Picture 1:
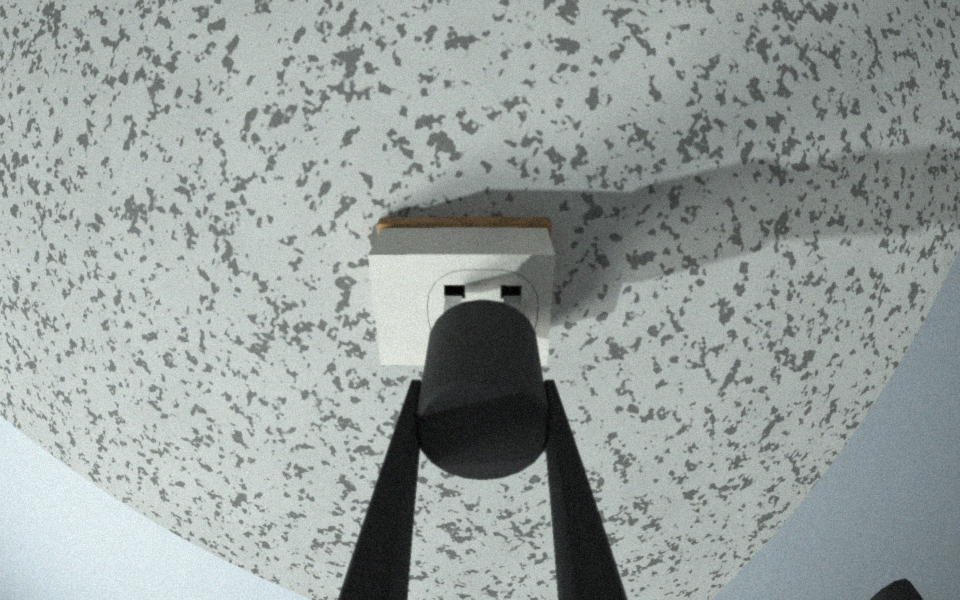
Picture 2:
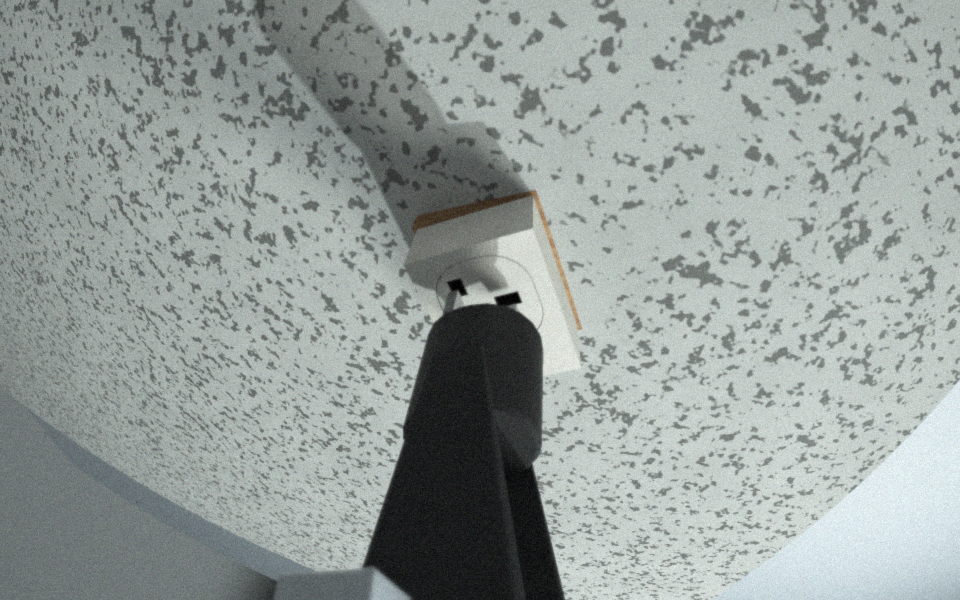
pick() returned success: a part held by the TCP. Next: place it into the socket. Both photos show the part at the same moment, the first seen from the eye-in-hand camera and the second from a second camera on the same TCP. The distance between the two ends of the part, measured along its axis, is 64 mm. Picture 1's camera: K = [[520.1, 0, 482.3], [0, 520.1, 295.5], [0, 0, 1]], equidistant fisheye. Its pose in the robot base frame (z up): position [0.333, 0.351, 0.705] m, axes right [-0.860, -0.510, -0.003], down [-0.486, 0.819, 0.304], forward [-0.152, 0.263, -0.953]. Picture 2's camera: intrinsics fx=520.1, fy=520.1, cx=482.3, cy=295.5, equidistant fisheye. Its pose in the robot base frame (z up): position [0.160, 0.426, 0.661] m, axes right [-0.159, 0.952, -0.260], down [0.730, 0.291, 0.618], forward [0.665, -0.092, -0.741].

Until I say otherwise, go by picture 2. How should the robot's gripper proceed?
It's lined up and straight, so guide it straight in.

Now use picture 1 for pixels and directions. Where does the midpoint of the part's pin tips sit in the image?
(482, 321)

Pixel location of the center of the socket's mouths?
(482, 312)

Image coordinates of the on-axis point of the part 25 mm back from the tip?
(482, 358)

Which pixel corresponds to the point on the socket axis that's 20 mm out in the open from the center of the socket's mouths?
(482, 340)

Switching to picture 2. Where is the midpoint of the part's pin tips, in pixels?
(489, 313)

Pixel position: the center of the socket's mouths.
(490, 304)

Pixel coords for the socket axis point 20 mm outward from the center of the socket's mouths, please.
(485, 337)

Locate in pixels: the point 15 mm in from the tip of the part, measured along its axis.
(486, 339)

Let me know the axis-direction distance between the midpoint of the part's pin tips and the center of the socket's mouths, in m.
0.006

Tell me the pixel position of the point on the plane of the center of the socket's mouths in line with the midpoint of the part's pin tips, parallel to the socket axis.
(490, 304)

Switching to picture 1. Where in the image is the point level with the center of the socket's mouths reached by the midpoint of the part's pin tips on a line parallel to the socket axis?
(482, 313)
